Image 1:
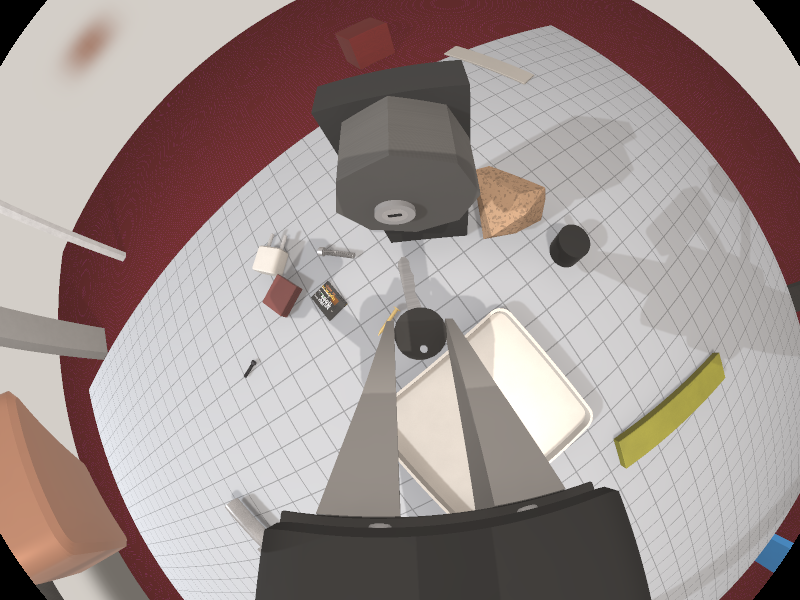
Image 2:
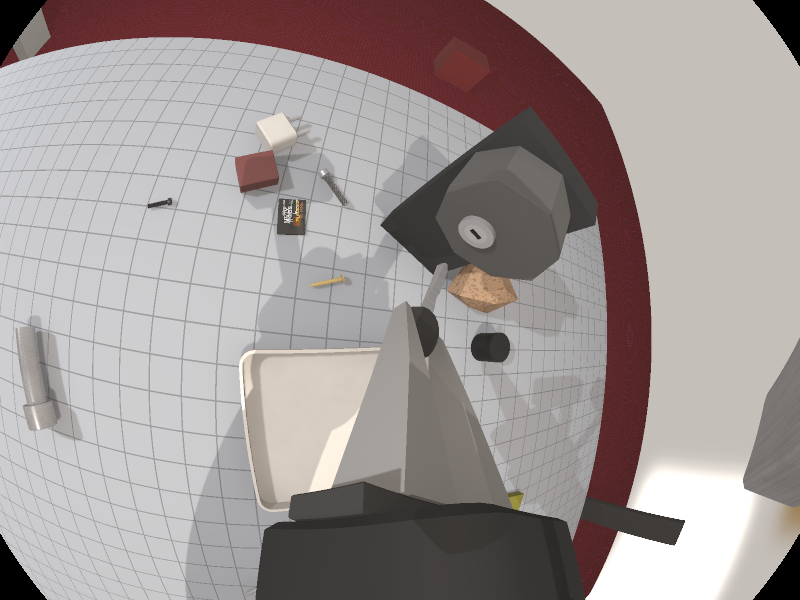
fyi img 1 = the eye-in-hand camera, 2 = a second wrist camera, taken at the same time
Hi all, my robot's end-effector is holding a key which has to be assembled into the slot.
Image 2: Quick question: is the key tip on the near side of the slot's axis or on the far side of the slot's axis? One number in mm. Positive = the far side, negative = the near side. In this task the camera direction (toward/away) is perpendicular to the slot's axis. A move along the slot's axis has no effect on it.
+14.3
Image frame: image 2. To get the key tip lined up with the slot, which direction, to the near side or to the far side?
near side
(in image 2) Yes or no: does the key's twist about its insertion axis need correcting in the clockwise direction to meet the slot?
No
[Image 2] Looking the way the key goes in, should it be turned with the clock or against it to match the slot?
Against it
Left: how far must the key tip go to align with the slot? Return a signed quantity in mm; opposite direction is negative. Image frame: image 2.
-5.8
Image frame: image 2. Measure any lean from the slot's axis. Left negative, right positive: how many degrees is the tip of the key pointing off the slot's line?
-10°
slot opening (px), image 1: (394, 215)
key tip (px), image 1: (403, 257)
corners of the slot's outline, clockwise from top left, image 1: (387, 215), (401, 213), (402, 215), (388, 217)
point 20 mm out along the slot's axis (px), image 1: (396, 253)
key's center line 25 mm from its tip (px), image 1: (413, 303)
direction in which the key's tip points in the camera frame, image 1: [-0.21, -0.95, 0.25]
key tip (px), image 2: (444, 264)
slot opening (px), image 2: (475, 234)
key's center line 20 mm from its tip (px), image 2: (432, 296)
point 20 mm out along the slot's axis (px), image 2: (459, 261)
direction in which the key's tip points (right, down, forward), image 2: [0.37, -0.87, 0.33]
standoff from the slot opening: 17.2 mm
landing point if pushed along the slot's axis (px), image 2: (458, 242)
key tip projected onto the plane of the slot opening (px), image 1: (401, 228)
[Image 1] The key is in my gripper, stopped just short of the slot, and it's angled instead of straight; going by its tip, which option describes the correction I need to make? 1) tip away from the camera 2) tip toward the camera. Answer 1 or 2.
2
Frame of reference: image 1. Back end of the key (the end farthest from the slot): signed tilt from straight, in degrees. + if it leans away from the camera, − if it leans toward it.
-3°
